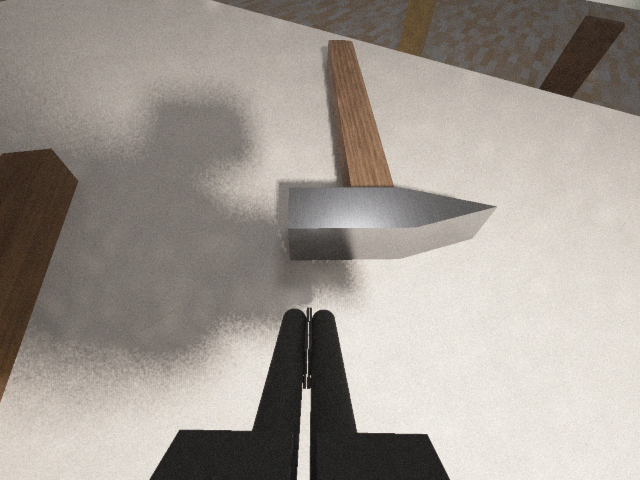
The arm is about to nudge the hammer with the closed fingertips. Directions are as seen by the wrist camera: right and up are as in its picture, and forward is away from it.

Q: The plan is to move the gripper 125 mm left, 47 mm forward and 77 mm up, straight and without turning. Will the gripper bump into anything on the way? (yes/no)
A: no

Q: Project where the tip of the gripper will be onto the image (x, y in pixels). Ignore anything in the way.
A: (101, 169)

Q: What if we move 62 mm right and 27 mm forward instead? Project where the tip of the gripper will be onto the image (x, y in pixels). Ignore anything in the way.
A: (429, 306)
